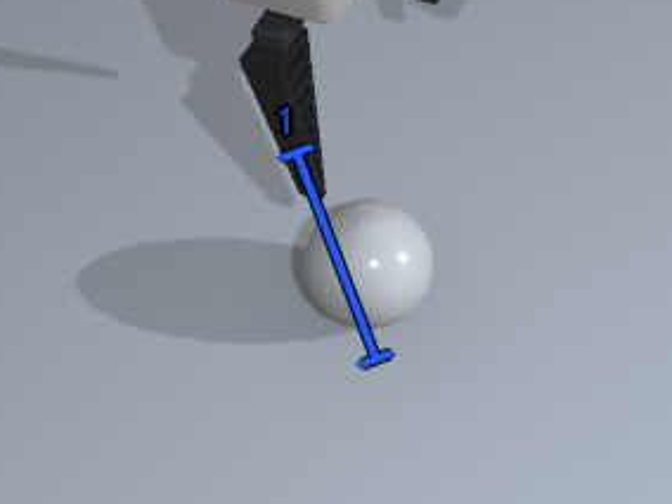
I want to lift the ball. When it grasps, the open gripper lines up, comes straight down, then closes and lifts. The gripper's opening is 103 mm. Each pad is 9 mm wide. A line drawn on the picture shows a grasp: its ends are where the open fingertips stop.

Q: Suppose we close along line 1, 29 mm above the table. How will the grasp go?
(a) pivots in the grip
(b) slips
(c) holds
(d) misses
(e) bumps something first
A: c
